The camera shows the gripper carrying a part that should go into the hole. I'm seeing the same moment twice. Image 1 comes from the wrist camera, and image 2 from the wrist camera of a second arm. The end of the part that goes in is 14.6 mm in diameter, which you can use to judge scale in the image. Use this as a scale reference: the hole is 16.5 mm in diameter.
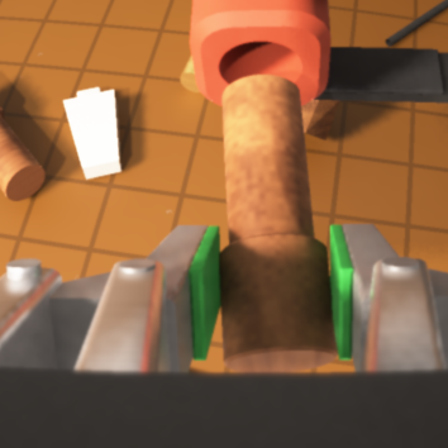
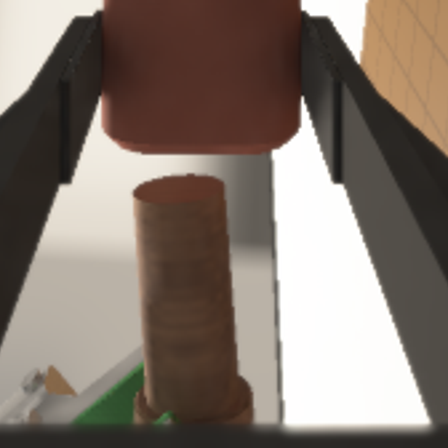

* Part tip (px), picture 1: (261, 96)
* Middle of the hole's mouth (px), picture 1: (260, 68)
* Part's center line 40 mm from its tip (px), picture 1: (276, 304)
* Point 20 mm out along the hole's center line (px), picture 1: (260, 154)
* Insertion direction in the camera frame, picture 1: [-0.02, -0.89, 0.46]
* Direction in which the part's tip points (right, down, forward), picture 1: [-0.08, -0.92, 0.39]
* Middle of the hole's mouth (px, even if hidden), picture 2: (196, 130)
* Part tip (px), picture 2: (178, 188)
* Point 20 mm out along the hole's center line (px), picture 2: (196, 258)
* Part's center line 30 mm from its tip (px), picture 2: (192, 387)
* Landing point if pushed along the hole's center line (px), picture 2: (178, 130)
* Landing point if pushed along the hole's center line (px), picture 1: (261, 59)

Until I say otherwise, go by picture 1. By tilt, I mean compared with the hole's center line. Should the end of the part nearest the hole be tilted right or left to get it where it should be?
right

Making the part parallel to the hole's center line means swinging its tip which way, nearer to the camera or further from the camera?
Further

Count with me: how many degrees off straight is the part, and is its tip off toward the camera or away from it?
4.2 degrees, toward the camera.

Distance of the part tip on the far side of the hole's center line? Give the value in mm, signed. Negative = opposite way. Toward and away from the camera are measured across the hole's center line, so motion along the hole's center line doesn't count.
-2.8

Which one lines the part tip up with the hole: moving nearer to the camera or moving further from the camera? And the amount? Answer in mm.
Further, 2.8 mm
